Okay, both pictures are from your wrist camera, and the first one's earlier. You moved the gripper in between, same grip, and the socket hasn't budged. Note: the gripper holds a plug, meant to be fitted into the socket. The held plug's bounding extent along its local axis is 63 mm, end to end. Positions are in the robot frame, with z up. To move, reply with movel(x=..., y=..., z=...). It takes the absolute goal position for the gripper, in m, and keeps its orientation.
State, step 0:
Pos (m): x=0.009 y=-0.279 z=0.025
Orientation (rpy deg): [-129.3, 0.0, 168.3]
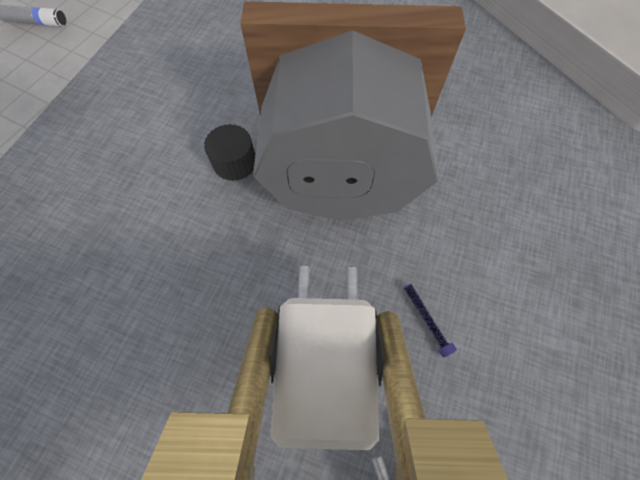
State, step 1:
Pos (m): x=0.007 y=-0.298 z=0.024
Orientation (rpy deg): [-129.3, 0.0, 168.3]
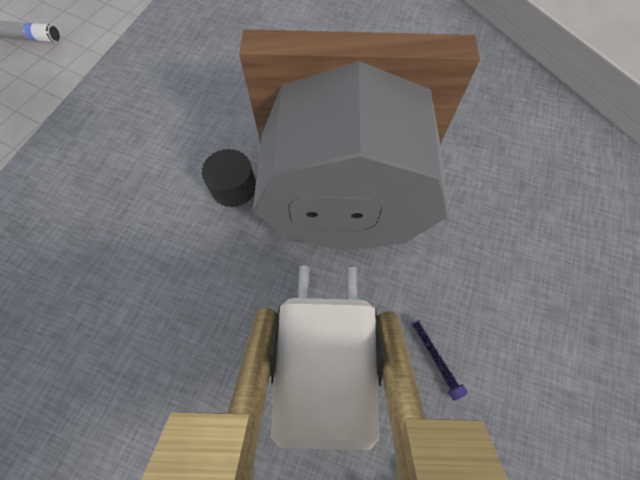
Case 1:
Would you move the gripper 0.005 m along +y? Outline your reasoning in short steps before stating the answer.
Now at x=0.007 y=-0.298 z=0.024
Move by x=0.000 y=0.005 z=0.000
x: 0.007 + 0.000 = 0.007
y: -0.298 + 0.005 = -0.293
z: 0.024 + 0.000 = 0.024
=> movel(x=0.007, y=-0.293, z=0.024)
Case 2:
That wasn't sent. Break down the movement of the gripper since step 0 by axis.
x=-0.002 y=-0.019 z=-0.001
